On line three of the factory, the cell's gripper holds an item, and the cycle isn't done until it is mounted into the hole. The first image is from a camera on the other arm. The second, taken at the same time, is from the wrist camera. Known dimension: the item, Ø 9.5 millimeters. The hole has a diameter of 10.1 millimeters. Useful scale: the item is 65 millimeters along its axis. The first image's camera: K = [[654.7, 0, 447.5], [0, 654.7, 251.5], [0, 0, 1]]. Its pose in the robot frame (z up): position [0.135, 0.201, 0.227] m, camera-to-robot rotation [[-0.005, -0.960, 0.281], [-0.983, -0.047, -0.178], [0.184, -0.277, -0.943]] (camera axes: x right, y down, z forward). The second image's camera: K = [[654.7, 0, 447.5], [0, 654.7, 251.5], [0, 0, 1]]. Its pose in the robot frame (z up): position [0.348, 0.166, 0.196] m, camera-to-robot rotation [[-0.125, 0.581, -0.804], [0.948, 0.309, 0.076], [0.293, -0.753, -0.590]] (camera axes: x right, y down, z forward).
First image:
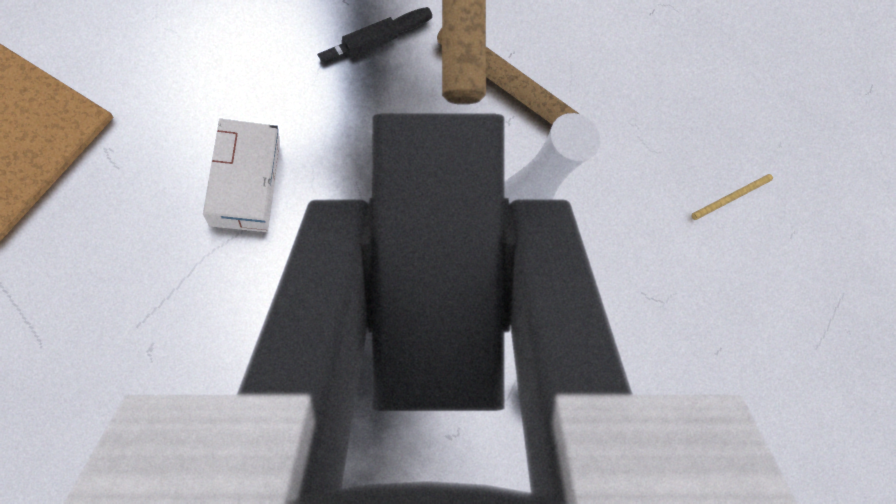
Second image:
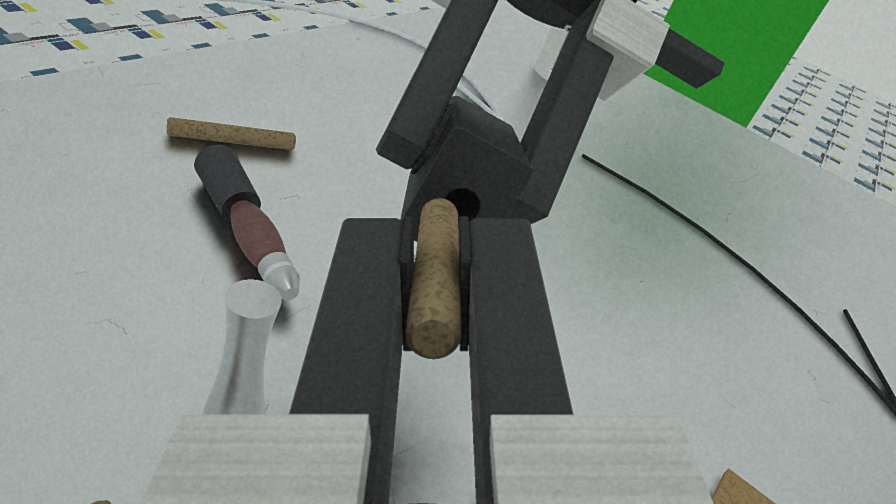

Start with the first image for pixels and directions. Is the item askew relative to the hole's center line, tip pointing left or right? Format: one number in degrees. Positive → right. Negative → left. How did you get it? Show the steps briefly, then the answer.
Tip at (463, 100)
20 mm back along its center line: (463, 8)
If it were straight, that would be at (463, 8)
The difference has a component of 0.3 px right
At about 4.61 px/mm, that's 0.3 / 4.61 = 0.1 mm
Its back end leans asin(0.1 / 20) = 0° that way
So: 0

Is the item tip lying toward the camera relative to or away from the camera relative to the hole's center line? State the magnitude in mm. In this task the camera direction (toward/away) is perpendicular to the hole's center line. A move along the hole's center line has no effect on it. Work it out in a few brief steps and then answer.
The first image: tip at (463, 100), hole at (439, 132)
The second image: tip at (439, 214), hole at (461, 206)
Let g be the gap along the axis, d the offset away from the first image's camera, and s the offset to the right in the first image
s ≈ 5.3 mm
In the first image it looks 6.8 mm out along the axis: 0.98 g - 0.19 d = 6.8
In the second image it looks 1.7 mm out along the axis: 0.31 g + 0.8 d - 0.52 s = 1.7
Solving: g = 7.5 mm, d = 2.7 mm
So: 2.7 mm away

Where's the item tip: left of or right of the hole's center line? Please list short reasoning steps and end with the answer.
Tip at (463, 100), hole at (439, 132)
Gap along the axis ≈ 7.5 mm
Pushed straight in, it lands at (463, 135)
Its miss has a component of 24.6 px right
Scale that way ≈ 4.66 px/mm
Offset = 24.6 / 4.66 = 5.3 mm
So: Right
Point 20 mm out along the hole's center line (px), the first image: (439, 38)
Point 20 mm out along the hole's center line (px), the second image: (463, 231)
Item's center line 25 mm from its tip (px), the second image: (437, 250)
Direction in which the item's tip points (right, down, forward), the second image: [0.00, -0.38, 0.93]
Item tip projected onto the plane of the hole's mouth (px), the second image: (439, 205)
